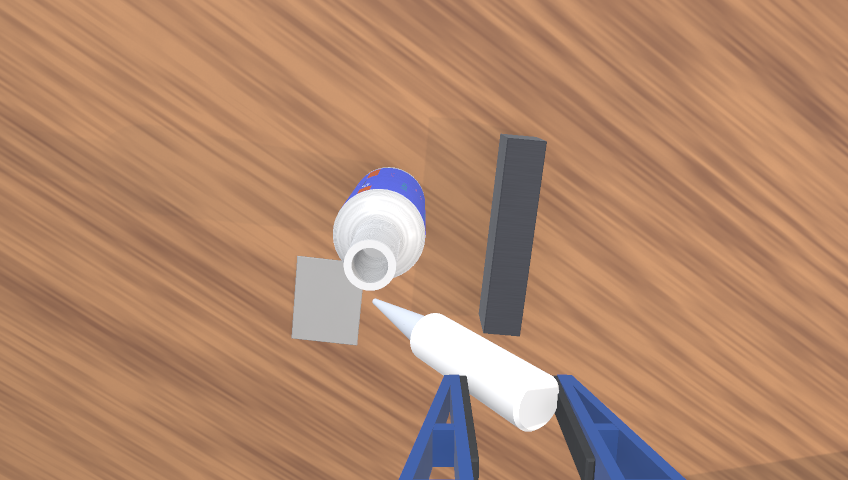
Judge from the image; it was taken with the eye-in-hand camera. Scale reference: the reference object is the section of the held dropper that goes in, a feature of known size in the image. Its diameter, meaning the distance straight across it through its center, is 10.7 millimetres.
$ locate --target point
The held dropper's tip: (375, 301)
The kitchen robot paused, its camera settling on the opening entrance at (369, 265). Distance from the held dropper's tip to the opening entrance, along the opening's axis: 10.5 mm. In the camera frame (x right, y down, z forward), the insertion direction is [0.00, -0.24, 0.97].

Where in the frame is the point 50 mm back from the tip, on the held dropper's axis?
(453, 350)

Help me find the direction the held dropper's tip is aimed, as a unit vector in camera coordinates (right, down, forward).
[-0.54, -0.21, 0.82]

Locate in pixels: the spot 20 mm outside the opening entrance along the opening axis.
(364, 281)

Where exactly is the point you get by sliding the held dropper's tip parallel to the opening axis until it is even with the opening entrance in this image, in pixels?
(377, 292)

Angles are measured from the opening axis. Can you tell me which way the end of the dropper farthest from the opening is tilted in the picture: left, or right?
Right

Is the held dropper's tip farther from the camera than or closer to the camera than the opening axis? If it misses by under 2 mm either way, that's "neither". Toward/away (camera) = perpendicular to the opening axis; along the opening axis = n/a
farther

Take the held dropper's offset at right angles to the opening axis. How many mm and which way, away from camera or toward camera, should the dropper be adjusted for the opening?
9.5 mm toward the camera.
